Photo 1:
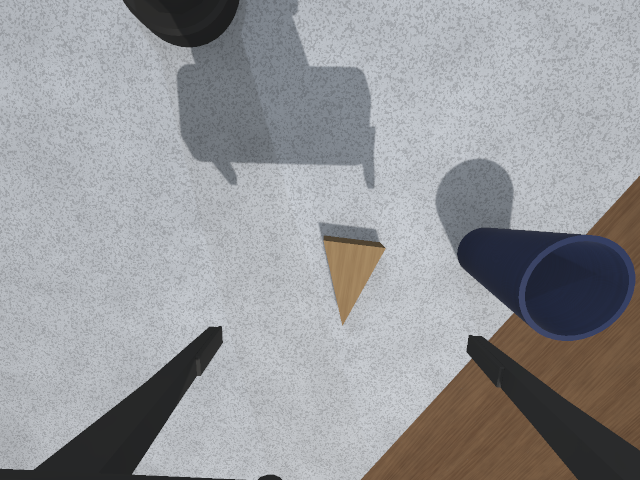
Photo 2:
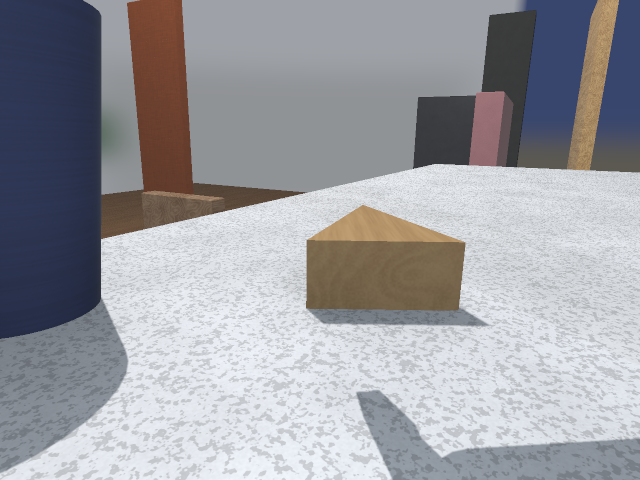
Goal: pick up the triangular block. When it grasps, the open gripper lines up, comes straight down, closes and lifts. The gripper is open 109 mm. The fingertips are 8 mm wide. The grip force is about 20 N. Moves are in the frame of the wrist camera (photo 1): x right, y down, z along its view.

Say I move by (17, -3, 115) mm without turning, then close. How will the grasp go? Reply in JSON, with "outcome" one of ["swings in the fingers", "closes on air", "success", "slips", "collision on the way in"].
{"outcome": "success"}
